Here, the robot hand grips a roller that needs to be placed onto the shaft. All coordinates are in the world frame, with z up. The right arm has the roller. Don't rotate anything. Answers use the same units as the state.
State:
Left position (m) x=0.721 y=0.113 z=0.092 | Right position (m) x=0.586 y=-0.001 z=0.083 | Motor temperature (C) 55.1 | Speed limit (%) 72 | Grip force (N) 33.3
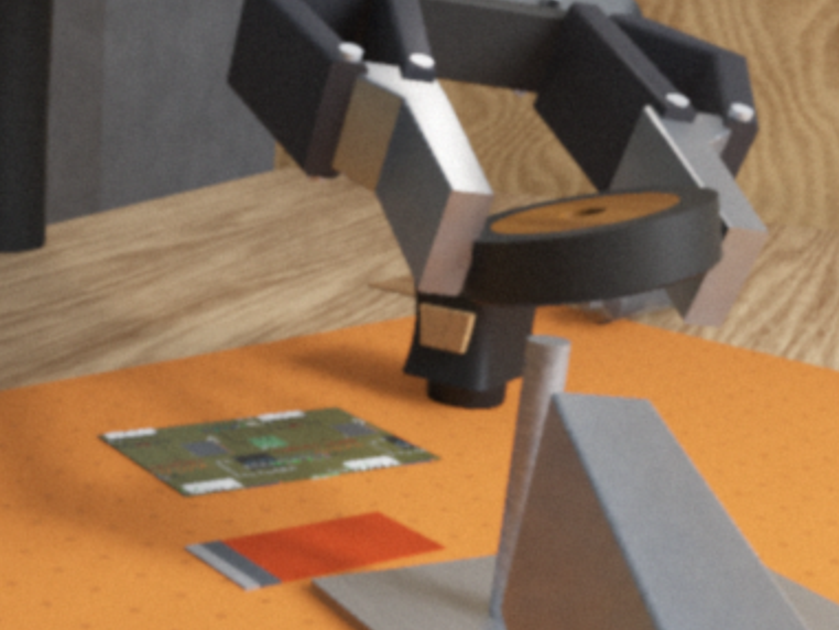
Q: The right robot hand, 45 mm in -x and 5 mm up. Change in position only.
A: x=-0.045 y=0.000 z=0.005
